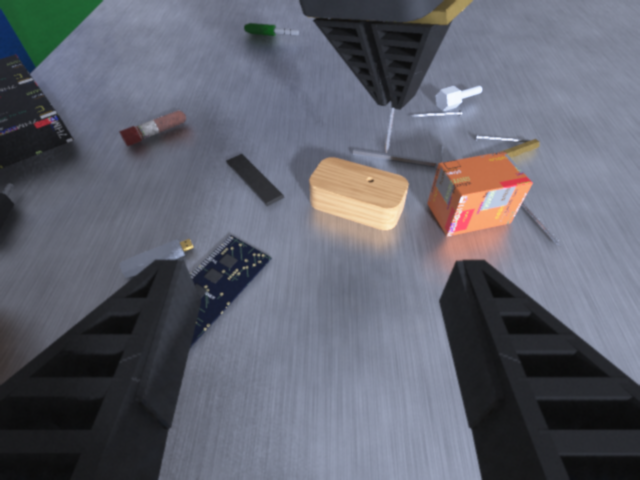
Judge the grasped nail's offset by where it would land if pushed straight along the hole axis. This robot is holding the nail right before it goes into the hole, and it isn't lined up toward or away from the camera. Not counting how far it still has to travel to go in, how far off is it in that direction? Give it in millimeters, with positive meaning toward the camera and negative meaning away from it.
+2 mm
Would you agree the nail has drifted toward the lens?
Yes
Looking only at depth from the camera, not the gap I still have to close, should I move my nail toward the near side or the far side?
Toward the far side.
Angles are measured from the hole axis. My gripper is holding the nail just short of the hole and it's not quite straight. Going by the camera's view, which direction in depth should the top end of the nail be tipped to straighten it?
Toward the camera
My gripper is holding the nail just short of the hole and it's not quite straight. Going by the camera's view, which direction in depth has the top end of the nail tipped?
Away from the camera
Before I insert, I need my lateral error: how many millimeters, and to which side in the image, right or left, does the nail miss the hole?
8 mm, right
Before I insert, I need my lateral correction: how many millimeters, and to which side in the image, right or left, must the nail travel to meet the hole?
8 mm, left
